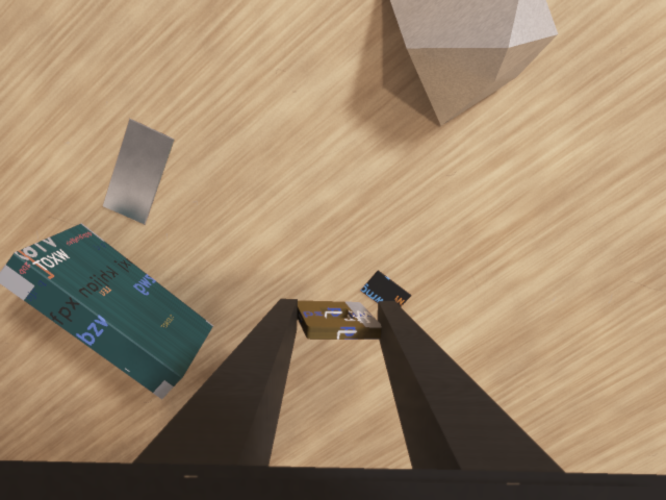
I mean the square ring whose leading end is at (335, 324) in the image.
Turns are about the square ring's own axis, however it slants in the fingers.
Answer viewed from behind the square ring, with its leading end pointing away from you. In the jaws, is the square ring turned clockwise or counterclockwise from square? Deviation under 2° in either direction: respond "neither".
Counterclockwise
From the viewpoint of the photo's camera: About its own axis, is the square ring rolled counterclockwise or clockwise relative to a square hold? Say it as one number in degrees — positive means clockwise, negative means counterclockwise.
-14
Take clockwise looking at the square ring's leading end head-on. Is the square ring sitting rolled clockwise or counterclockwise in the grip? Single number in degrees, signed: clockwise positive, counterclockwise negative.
+14
